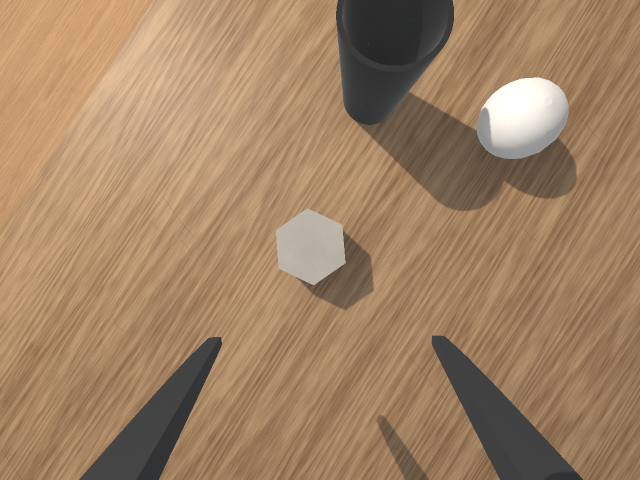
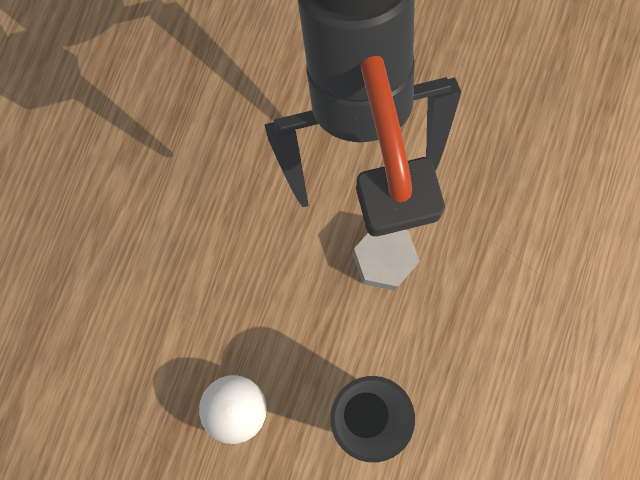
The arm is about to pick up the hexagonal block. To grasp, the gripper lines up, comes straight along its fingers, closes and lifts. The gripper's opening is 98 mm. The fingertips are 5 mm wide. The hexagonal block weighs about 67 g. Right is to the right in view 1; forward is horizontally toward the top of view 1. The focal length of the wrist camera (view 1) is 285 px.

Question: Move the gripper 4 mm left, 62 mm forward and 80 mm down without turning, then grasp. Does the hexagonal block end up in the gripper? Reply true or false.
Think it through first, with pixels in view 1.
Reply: Open fingertips: [255, 223] and [385, 221]
Their height above the table: 37 mm
Way in: clear.
Between the pads: nothing. They close 4 mm short of it.
Answer: false
